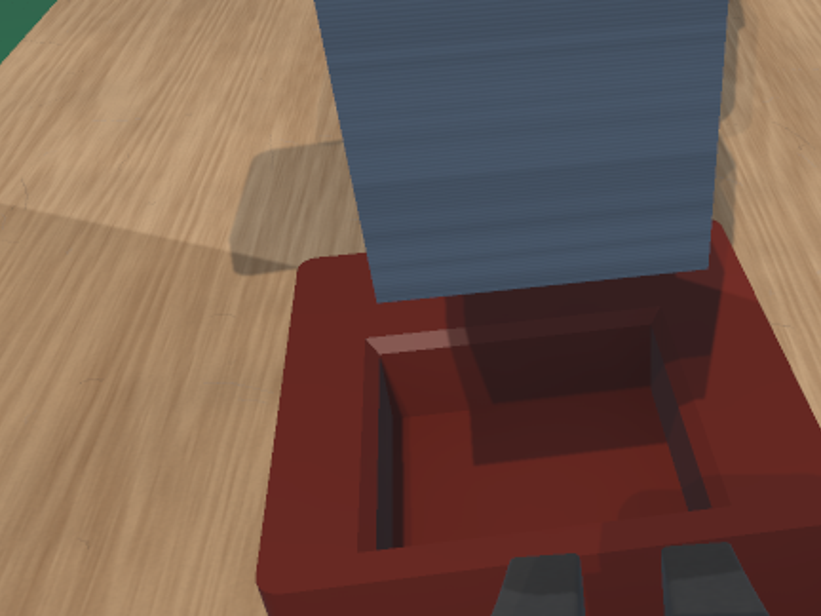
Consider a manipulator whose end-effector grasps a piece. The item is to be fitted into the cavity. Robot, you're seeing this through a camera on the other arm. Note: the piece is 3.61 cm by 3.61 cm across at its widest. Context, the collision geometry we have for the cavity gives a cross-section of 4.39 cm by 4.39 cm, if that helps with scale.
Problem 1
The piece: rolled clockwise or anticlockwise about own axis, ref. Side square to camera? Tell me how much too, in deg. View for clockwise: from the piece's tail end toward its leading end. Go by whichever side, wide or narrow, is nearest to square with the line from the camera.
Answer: 4° anticlockwise
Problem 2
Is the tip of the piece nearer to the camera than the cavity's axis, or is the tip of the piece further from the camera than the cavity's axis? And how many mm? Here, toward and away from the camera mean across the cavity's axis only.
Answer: 2.7 mm nearer
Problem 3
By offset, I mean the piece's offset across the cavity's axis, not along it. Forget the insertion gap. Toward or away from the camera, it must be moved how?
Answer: Away from the camera
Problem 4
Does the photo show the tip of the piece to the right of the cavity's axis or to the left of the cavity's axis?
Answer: right
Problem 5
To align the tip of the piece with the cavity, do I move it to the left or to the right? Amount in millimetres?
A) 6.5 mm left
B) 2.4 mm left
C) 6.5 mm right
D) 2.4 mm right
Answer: B
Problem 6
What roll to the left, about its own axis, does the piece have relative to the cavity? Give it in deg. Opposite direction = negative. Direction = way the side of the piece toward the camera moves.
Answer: 0
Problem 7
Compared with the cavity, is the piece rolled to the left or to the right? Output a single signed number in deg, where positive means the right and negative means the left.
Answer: 0
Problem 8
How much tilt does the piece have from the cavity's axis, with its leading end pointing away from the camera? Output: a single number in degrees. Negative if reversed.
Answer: 6
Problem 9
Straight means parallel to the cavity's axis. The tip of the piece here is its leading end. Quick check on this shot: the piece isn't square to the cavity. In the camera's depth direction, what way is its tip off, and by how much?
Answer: Away from the camera, 6°
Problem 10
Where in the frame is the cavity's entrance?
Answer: [528, 413]
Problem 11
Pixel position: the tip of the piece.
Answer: [527, 196]
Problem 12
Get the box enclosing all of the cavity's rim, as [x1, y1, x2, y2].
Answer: [373, 314, 712, 539]
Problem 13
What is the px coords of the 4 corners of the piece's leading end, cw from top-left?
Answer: [376, 134], [648, 109], [708, 270], [377, 304]
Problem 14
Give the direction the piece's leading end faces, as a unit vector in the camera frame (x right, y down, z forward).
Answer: [0.02, 0.69, 0.72]
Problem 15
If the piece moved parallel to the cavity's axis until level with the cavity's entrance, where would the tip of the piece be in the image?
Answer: [546, 423]
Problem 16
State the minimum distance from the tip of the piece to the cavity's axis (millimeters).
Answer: 3.6
